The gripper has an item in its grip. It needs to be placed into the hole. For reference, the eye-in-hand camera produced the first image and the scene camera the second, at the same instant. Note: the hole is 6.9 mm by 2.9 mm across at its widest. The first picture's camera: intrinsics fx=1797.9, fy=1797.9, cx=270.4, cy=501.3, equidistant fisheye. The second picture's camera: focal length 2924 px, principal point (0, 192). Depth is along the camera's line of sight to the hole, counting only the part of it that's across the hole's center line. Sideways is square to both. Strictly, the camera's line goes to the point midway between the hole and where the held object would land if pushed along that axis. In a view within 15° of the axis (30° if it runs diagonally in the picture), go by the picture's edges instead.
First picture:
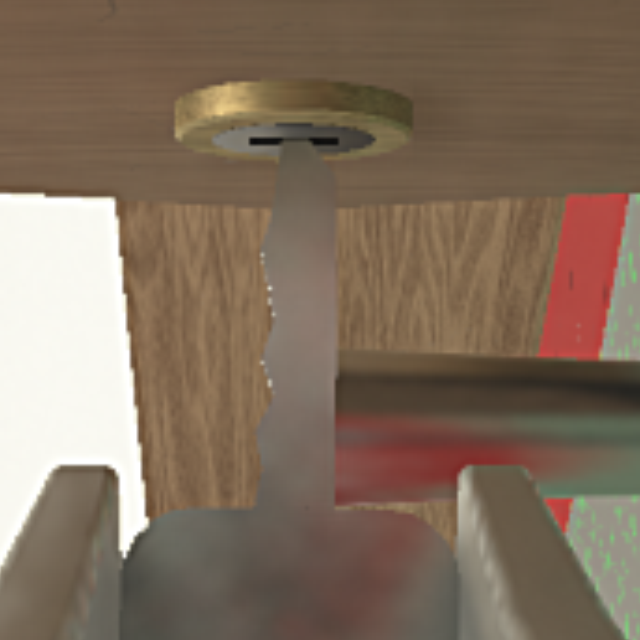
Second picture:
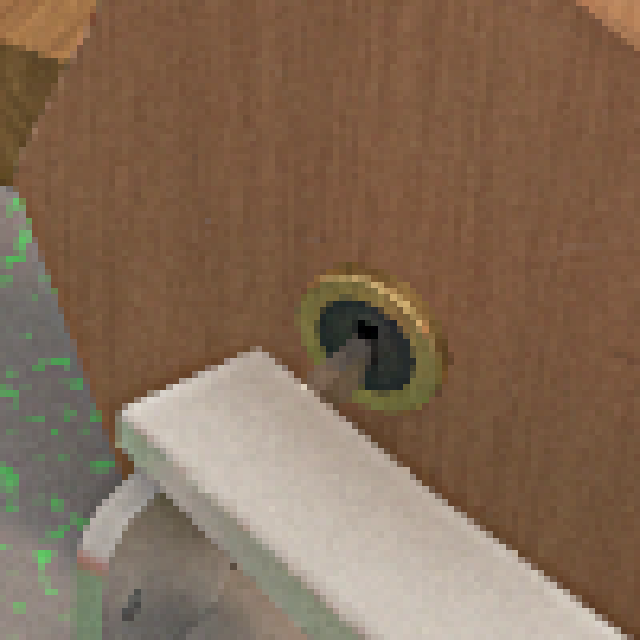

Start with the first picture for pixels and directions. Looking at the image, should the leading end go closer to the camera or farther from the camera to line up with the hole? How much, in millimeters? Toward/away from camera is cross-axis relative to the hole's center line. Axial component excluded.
0 mm
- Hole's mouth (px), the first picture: (293, 140)
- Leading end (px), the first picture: (294, 142)
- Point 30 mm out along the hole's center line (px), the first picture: (294, 532)
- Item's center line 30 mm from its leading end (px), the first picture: (290, 534)
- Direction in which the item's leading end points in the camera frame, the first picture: [0.01, -1.00, 0.00]
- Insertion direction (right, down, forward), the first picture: [0.00, -1.00, 0.00]
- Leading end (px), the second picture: (364, 347)
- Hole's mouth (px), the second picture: (365, 346)
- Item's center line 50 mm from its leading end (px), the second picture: (108, 609)
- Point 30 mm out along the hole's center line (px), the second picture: (218, 499)
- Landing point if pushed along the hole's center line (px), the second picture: (365, 346)
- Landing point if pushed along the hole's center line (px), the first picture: (294, 140)
